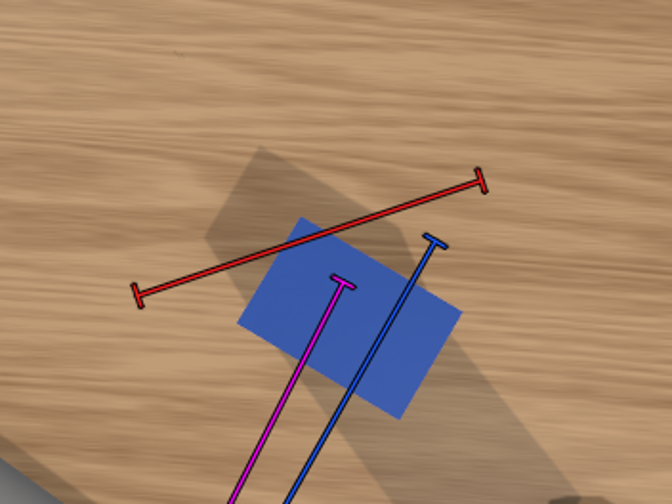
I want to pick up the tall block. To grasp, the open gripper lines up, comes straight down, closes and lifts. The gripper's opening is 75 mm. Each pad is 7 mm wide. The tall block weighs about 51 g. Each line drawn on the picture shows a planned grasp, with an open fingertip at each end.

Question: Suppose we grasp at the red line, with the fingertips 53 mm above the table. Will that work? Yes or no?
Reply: No
